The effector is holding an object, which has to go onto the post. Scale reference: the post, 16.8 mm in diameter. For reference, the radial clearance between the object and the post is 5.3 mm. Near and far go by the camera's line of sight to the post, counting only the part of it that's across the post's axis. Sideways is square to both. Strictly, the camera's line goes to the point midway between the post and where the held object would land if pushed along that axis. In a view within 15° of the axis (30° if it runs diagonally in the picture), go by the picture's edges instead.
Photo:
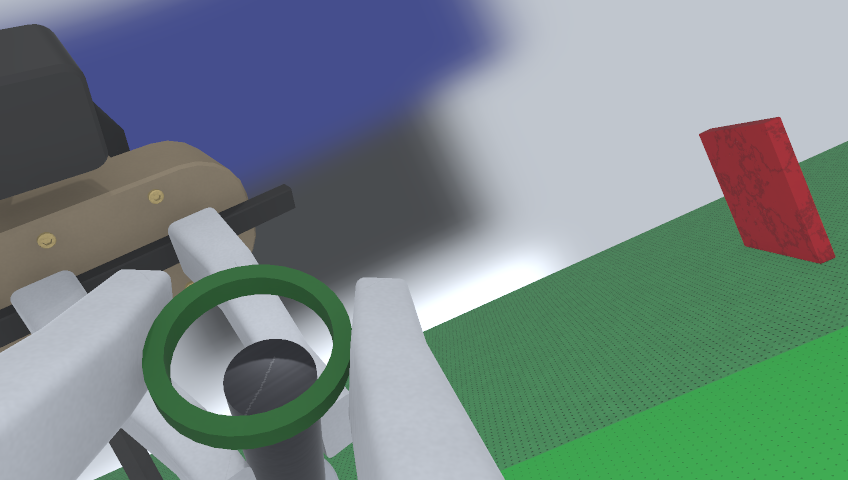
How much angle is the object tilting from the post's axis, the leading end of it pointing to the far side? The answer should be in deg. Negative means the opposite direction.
0
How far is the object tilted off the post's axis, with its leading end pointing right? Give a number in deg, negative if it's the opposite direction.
0
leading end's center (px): (254, 356)
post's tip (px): (270, 376)
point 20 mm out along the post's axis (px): (257, 310)
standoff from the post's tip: 7.1 mm
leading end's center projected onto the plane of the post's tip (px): (259, 377)
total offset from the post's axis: 2.1 mm
